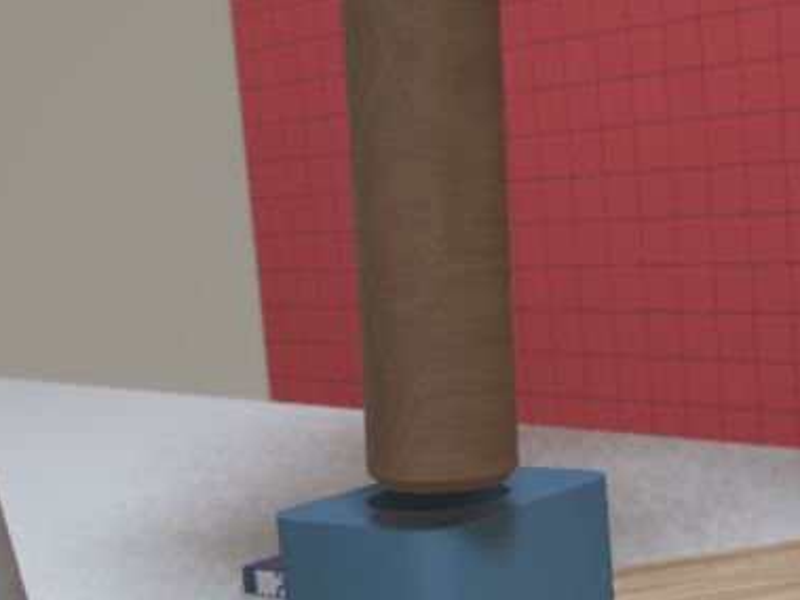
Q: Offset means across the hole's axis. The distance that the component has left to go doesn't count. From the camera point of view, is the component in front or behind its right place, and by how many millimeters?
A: In front, 18.4 mm

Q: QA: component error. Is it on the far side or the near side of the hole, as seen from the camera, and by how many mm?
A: Near side, 18.4 mm

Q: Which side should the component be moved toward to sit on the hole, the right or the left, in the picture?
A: left

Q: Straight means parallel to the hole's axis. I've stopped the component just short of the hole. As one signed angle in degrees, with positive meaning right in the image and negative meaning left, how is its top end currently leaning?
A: 2°
